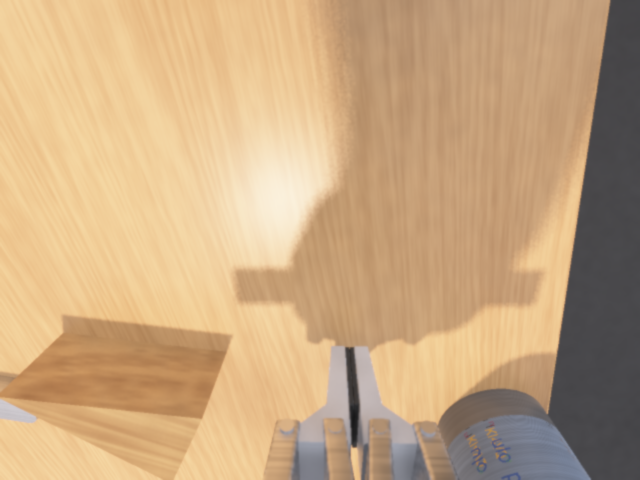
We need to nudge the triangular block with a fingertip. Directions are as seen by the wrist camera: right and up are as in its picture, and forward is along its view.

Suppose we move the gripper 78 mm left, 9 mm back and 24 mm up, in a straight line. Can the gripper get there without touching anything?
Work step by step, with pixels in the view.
Path of the gripper's tip: [348, 367] to [157, 316]
Height above the table: 15 mm to 15 mm
Nothing is in the way.
Answer: Yes

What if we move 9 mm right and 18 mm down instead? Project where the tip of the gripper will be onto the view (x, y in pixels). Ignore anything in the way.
[370, 409]

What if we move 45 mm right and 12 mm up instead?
[452, 339]

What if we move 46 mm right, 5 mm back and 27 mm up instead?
[461, 307]

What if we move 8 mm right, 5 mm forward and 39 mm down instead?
[364, 449]

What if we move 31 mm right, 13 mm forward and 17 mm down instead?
[411, 392]
